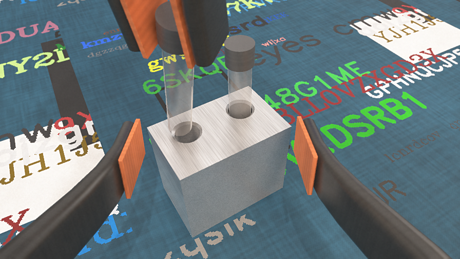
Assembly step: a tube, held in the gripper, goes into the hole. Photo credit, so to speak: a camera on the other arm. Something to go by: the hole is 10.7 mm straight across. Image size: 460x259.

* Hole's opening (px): [187, 131]
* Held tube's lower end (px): [180, 126]
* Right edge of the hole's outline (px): [199, 129]
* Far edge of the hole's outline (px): [185, 123]
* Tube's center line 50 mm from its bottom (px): [178, 39]
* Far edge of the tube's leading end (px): [178, 117]
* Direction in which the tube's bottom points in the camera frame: [-0.11, 0.49, 0.86]
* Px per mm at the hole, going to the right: 2.4
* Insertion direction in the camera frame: [0.03, 0.70, 0.71]
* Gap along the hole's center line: 2 mm
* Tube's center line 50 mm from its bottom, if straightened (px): [158, 11]
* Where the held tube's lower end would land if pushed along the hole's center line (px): [180, 130]

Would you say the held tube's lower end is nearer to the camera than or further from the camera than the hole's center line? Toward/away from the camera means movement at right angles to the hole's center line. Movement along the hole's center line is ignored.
Further

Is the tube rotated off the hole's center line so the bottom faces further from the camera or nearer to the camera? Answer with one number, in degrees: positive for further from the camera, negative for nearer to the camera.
+16

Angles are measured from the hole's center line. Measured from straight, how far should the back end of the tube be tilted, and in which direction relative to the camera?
16°, away from the camera

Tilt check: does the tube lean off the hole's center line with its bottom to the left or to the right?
Left

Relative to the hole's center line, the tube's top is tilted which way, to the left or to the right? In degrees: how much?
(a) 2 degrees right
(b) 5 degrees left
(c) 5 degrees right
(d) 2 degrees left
c
